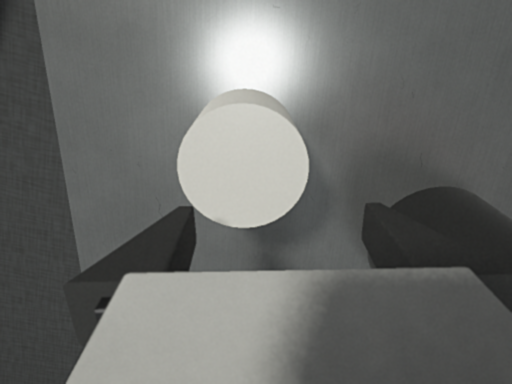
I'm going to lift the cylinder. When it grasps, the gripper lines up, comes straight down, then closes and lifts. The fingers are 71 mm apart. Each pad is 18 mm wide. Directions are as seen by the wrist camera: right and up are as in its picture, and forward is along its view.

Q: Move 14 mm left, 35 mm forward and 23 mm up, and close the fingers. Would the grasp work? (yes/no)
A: yes

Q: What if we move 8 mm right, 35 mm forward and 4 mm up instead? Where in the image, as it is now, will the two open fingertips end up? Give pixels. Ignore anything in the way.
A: [221, 211] and [357, 208]

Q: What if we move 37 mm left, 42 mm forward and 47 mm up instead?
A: [139, 129] and [270, 127]

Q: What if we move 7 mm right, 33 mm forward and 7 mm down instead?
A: [220, 231] and [357, 229]

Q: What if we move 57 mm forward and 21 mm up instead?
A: [212, 179] and [333, 177]

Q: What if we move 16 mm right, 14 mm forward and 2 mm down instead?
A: [234, 225] and [387, 223]

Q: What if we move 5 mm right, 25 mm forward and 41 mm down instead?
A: [214, 302] and [357, 299]

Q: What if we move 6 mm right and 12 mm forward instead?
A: [213, 221] and [368, 219]
